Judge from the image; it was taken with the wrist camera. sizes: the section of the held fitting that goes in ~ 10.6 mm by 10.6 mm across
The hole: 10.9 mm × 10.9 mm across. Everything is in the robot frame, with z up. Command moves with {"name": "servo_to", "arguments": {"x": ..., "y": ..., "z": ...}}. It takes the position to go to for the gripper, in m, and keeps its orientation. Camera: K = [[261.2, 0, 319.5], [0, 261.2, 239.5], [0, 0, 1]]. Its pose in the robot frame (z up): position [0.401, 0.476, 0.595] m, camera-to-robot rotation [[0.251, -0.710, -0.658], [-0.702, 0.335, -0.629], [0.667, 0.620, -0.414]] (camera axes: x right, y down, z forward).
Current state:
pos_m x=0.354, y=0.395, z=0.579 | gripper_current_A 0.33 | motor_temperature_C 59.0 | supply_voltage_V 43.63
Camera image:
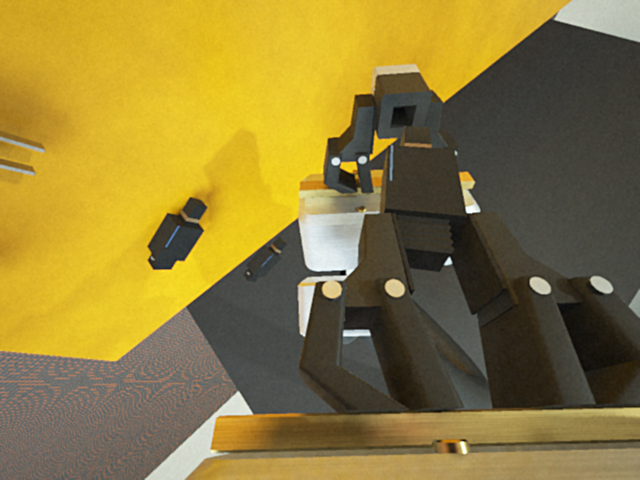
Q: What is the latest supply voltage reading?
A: 43.63 V

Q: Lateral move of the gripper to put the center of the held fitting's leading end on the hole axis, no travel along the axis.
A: {"name": "servo_to", "arguments": {"x": 0.355, "y": 0.397, "z": 0.577}}
